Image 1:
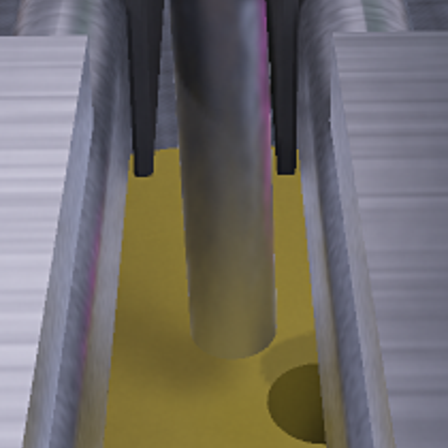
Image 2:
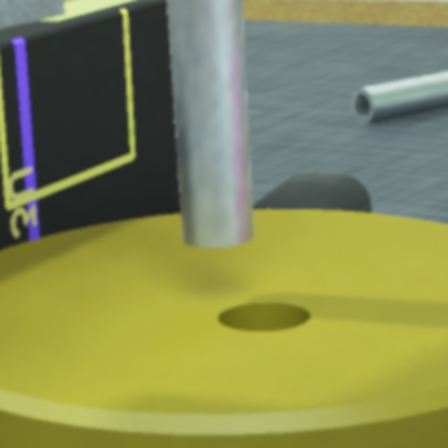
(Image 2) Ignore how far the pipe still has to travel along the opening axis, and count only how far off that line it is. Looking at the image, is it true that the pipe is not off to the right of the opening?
Yes
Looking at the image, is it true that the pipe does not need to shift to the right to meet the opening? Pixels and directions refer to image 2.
No
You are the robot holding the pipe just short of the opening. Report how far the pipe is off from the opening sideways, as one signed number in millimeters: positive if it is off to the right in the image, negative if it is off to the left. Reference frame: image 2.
-6 mm
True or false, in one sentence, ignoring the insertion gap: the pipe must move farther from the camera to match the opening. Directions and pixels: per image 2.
False, it must not move farther from the camera.
